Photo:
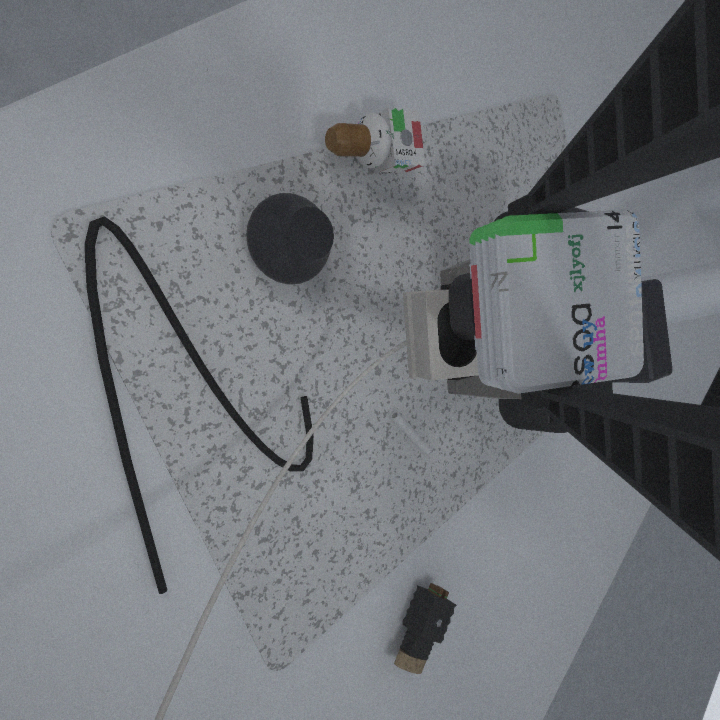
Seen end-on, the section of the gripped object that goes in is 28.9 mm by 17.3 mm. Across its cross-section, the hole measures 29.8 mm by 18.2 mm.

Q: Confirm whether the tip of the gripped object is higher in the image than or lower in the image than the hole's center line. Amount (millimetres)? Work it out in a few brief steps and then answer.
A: Tip at (466, 307), hole at (458, 333)
Gap along the axis ≈ 10.0 mm
Pushed straight in, it lands at (457, 308)
Its miss has a component of 25.7 px toward the top of the picture
Scale that way ≈ 2.18 px/mm
Offset = 25.7 / 2.18 = 11.8 mm
So: Higher, 11.8 mm
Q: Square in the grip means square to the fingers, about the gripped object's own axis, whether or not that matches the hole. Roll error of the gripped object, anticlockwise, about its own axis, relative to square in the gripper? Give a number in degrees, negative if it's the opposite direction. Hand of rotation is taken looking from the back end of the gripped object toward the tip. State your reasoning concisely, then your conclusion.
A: Across its tip, its midline runs from (464, 276) to (468, 337)
Square in the fingers, that would run from (464, 276) to (468, 337)
So it's rolled about 0°
So: 0
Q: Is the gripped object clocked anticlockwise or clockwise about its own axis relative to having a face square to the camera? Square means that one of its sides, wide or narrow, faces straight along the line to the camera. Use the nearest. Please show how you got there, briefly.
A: Across its tip, its midline runs from (464, 276) to (468, 337)
Square to the camera, that would run from (465, 276) to (467, 338)
So it's rolled about 2° anticlockwise
So: Anticlockwise
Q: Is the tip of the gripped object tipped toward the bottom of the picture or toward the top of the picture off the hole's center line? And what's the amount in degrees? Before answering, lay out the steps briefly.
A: Tip at (466, 307)
50 mm back along its center line: (532, 303)
If it were straight, that would be at (531, 301)
The difference has a component of 1.8 px toward the bottom of the picture
At about 2.98 px/mm, that's 1.8 / 2.98 = 0.6 mm
Its back end leans asin(0.6 / 50) = 1° that way, so its tip points toward the top of the picture
So: Up, 1°
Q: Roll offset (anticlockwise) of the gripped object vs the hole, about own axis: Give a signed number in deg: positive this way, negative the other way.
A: 1
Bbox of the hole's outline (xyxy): [438, 301, 476, 365]
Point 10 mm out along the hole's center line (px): (467, 334)
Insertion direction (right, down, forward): [-0.22, -0.07, 0.97]
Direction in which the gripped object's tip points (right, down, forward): [-0.23, -0.08, 0.97]
